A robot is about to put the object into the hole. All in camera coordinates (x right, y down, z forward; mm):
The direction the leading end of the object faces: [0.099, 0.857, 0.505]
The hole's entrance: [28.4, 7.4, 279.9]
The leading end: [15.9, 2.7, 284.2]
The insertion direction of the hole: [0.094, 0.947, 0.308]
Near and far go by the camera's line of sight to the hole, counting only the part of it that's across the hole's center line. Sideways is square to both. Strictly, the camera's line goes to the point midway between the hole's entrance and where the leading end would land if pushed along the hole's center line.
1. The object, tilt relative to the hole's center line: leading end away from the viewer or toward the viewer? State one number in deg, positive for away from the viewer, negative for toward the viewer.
12
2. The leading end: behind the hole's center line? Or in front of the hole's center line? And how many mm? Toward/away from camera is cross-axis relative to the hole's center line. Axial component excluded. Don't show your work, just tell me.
5 mm behind
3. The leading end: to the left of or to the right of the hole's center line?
Left
